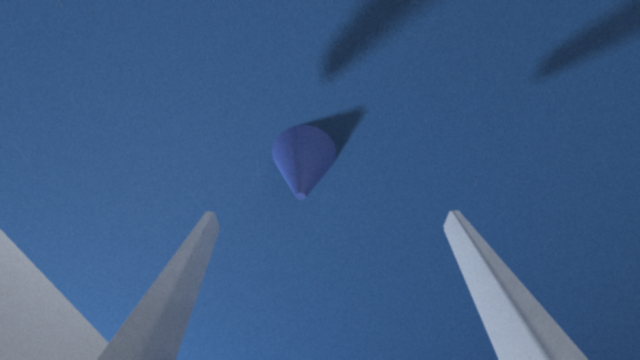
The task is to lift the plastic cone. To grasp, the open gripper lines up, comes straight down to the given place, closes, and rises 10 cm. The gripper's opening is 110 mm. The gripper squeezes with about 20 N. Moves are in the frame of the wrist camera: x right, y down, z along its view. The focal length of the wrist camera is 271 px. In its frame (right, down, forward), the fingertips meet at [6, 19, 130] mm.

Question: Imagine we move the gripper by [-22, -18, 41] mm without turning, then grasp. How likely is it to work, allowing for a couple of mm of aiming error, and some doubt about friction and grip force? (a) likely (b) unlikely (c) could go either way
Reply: a
